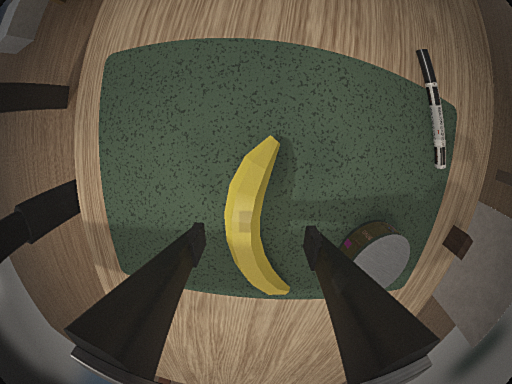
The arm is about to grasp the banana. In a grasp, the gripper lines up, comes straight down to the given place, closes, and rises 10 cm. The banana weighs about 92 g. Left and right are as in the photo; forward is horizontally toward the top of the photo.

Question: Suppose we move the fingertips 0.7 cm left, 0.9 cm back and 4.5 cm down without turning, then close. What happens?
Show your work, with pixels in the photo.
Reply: Open fingertips: [210, 218] and [286, 221]
Their height above the table: 0.6 cm
Way in: clear.
The fingers overlap it by 2.2 cm from their tips.
Width at the pads: 3.2 cm
Once gripped, the pads press on it head-on.
Weight: about 92 g
Center of mass: [253, 237], 1.8 cm horizontally from the middle of where it's gripped
The pads can hold that.
Answer: It's held firmly, and lifts cleanly.

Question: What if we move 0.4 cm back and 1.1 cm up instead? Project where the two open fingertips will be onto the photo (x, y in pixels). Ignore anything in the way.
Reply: [202, 247] and [306, 250]

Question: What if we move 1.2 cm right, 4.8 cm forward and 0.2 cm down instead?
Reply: [217, 168] and [327, 172]

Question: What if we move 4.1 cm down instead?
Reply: [215, 212] and [294, 214]

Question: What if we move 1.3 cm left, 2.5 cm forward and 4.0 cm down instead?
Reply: [199, 186] and [282, 189]

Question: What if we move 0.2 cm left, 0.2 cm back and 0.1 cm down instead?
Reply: [203, 235] and [300, 238]

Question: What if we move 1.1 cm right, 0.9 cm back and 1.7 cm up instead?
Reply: [217, 259] and [322, 260]

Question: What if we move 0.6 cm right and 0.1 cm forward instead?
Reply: [213, 233] and [312, 235]
